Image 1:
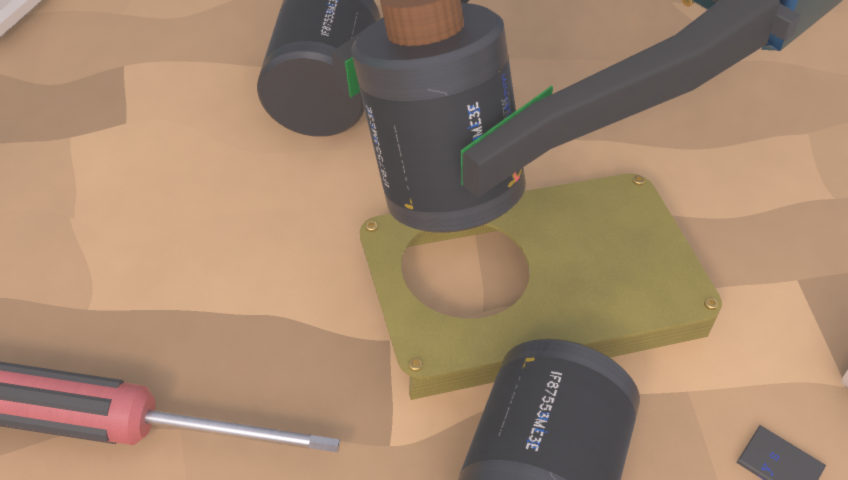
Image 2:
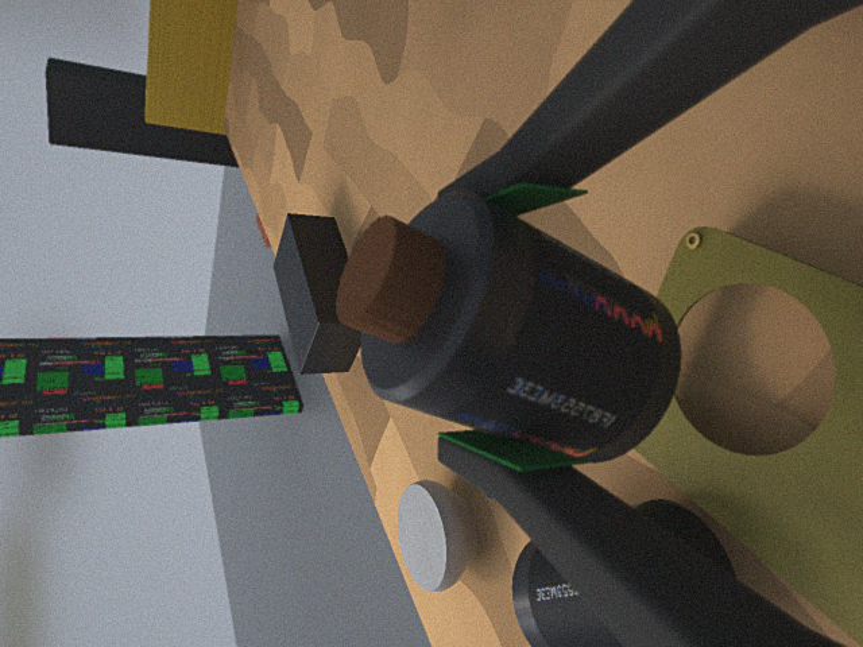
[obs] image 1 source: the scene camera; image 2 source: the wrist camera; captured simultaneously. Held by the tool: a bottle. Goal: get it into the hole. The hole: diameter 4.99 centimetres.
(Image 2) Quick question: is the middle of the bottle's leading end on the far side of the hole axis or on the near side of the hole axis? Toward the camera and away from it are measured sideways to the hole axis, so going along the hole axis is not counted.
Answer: far side
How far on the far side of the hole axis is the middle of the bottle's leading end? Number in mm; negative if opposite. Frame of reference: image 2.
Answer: 9
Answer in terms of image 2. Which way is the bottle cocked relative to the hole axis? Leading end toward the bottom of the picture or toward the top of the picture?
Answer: down
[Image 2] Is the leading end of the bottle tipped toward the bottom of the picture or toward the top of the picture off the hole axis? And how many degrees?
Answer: down, 20 degrees
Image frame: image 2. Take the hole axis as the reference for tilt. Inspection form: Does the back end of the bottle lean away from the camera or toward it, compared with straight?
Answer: The back end leans 3° toward the camera.
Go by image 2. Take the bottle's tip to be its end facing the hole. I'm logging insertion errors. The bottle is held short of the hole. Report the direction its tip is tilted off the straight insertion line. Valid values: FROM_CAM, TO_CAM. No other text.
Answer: FROM_CAM
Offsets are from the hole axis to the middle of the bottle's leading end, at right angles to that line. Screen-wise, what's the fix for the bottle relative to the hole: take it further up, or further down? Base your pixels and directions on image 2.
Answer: Take it further down on the screen.
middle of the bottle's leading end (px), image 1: (456, 196)
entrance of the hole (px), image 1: (465, 266)
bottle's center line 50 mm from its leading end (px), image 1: (432, 63)
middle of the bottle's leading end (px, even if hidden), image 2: (604, 373)
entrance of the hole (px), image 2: (740, 368)
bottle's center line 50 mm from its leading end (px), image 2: (454, 308)
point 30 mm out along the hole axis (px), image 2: (672, 373)
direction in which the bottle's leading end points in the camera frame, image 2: [0.81, 0.33, 0.48]
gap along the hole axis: 45 mm
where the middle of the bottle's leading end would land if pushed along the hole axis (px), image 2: (711, 366)
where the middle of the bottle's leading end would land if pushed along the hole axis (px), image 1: (448, 278)
